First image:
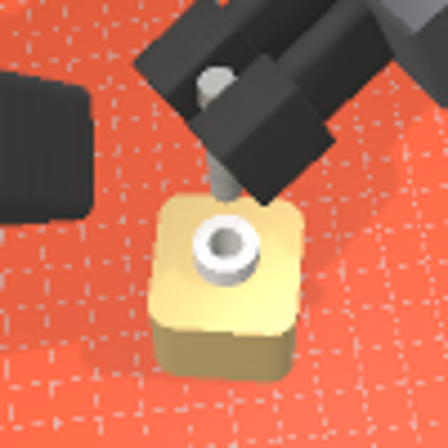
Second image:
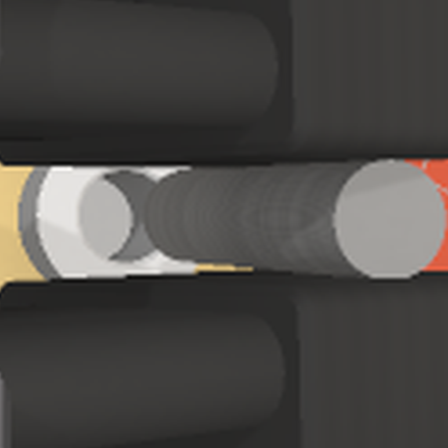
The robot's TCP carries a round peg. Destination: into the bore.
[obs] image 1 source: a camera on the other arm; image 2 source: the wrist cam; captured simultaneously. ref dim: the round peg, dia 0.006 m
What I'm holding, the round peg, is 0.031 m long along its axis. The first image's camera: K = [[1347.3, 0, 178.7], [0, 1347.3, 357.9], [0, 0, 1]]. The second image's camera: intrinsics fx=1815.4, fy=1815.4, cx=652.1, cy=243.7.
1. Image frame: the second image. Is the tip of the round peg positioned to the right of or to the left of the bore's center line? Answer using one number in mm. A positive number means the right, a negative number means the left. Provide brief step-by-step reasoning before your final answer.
Tip at (189, 215), bore at (126, 215)
Gap along the axis ≈ 18.1 mm
Pushed straight in, it lands at (114, 221)
Its miss has a component of 12.0 px to the left
Scale that way ≈ 13.85 px/mm
Offset = 12.0 / 13.85 = 0.9 mm
Answer: -0.9
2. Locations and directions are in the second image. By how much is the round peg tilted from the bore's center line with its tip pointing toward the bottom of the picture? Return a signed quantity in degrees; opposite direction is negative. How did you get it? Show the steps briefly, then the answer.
Tip at (189, 215)
30 mm back along its center line: (379, 219)
If it were straight, that would be at (368, 200)
The difference has a component of 19.5 px toward the bottom of the picture
At about 19.98 px/mm, that's 19.5 / 19.98 = 1.0 mm
Its back end leans asin(1.0 / 30) = 2° that way, so its tip points toward the top of the picture
Answer: -2
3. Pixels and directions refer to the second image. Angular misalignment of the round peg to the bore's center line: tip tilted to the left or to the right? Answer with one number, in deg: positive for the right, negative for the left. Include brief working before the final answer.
Tip at (189, 215)
30 mm back along its center line: (379, 219)
If it were straight, that would be at (368, 200)
The difference has a component of 11.7 px to the right
At about 18.7 px/mm, that's 11.7 / 18.7 = 0.6 mm
Its back end leans asin(0.6 / 30) = 1° that way, so its tip points to the left
Answer: -1
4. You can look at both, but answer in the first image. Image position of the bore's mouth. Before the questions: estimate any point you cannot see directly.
(225, 242)
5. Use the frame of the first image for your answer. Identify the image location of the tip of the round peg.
(226, 188)
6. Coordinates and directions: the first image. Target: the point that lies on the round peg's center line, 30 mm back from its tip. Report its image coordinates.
(217, 87)
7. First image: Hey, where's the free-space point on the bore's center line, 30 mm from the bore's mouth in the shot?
(222, 156)
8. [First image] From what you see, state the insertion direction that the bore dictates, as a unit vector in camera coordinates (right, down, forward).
[0.05, 0.42, 0.91]
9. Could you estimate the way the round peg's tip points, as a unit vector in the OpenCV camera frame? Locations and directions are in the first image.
[0.08, 0.43, 0.90]
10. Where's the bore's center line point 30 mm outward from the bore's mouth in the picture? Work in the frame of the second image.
(264, 202)
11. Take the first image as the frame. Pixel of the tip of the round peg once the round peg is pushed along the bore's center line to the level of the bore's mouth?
(228, 238)
